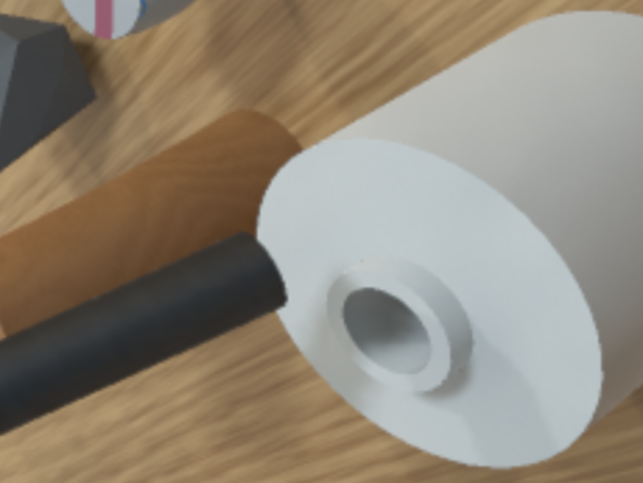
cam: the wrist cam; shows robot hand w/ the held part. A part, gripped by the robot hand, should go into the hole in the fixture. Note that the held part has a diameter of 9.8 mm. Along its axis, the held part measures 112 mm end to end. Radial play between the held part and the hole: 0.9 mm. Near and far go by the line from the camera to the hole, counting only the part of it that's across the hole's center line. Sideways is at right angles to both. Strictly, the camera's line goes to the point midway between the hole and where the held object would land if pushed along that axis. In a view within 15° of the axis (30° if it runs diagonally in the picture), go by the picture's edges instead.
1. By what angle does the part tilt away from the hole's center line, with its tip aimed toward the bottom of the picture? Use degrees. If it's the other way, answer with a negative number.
8

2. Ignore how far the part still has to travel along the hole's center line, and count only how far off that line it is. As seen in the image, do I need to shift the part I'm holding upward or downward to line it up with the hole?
downward

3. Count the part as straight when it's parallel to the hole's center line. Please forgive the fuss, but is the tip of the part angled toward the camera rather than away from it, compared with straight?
Yes

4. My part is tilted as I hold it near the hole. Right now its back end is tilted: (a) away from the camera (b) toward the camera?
a
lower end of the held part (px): (261,269)
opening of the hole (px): (385,331)
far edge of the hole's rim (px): (357,347)
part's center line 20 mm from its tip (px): (107,338)
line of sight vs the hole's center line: 48°
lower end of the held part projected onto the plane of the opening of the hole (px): (340,219)
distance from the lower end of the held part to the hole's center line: 14.8 mm
